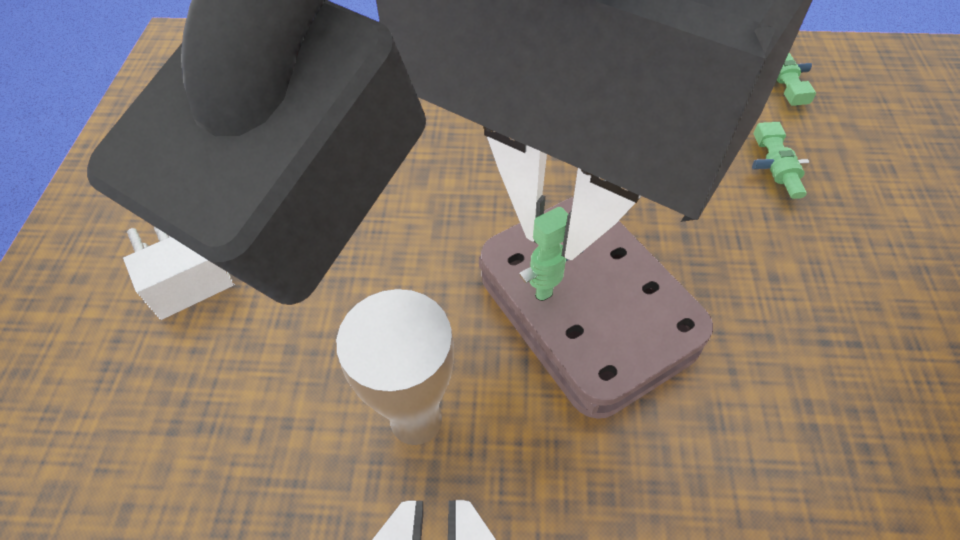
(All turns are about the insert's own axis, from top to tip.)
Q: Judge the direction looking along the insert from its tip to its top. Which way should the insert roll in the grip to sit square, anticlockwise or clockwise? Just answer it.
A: clockwise
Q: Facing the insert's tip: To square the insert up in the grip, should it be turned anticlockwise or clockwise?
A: clockwise
